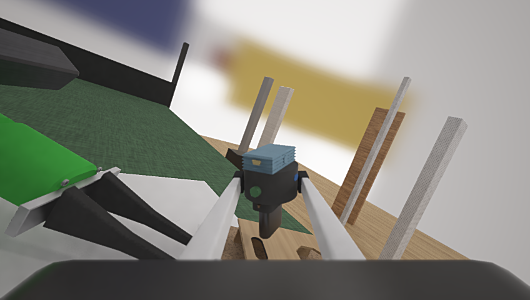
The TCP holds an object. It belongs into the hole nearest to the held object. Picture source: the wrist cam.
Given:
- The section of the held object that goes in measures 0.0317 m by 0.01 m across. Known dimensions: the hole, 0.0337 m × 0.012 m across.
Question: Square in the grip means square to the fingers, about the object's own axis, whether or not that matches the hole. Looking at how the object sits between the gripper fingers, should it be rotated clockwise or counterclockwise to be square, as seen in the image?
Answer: Counterclockwise
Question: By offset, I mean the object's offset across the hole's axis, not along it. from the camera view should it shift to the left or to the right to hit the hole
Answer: to the left
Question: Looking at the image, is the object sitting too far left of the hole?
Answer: No
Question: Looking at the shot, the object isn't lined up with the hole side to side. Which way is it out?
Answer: Right
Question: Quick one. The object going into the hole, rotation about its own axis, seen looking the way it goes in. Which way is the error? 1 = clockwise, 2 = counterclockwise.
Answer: 1
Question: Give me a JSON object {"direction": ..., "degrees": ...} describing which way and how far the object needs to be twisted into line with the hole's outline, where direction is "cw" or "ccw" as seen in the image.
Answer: {"direction": "ccw", "degrees": 42}
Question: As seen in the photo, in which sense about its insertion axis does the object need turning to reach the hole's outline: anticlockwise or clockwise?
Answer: anticlockwise
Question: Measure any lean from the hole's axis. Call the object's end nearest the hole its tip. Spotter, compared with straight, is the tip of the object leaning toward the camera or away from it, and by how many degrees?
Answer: Away from the camera, 10°
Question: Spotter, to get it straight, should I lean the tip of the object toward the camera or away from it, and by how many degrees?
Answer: Toward the camera, 10°
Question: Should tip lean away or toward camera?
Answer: toward
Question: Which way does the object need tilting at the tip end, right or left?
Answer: Left
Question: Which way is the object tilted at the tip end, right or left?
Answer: Right
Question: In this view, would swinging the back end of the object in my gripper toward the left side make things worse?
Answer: Yes
